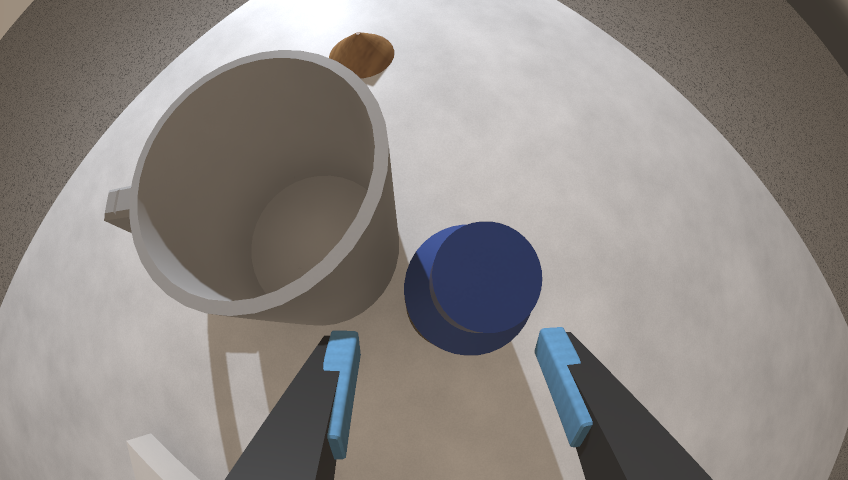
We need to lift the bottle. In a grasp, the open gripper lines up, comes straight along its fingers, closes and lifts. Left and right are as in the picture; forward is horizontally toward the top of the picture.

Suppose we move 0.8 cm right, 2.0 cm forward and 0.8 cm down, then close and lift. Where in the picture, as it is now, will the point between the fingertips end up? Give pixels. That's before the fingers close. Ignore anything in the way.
[476, 270]

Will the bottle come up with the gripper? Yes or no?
Yes

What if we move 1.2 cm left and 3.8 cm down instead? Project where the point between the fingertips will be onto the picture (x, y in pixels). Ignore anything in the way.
[404, 340]

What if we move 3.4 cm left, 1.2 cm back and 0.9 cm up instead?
[304, 395]
